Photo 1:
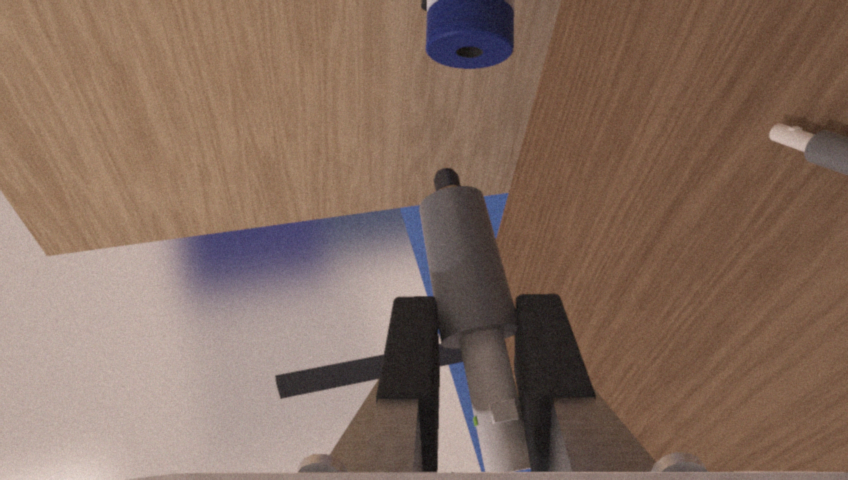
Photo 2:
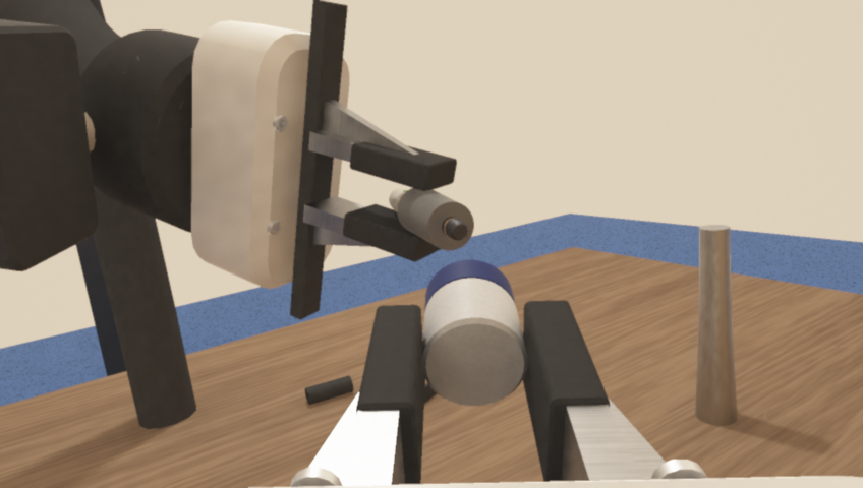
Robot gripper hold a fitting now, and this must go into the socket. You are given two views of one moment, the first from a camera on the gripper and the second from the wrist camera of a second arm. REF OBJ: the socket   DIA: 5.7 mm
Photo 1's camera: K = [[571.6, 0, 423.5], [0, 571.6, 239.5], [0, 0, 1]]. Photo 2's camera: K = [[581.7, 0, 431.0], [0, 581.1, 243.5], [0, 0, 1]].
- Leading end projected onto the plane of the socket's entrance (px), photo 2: (464, 278)
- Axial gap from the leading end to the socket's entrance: 2.60 cm
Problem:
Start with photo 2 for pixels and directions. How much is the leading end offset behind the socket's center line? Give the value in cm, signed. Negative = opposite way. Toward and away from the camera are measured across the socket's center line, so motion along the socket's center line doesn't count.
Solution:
-0.47
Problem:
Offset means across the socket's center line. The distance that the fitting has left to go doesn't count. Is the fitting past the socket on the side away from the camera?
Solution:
No
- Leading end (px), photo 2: (460, 231)
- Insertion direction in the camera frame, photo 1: [0.03, -0.99, 0.10]
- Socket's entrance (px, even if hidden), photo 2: (469, 298)
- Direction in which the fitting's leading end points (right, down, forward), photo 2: [0.31, 0.21, -0.93]
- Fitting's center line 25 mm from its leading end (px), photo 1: (470, 289)
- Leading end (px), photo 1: (444, 172)
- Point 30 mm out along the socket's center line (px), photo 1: (466, 194)
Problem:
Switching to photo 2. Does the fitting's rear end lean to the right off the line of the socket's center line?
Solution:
No
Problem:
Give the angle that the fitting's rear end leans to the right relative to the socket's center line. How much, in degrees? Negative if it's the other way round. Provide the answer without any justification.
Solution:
-20
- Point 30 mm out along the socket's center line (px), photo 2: (464, 242)
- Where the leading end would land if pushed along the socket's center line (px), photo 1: (448, 48)
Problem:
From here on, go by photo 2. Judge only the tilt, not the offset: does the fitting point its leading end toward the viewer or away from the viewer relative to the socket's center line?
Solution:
Toward
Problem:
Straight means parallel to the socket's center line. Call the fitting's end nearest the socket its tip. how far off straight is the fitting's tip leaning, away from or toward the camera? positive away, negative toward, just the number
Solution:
-8°
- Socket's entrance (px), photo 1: (469, 52)
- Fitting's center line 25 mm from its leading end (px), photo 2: (429, 214)
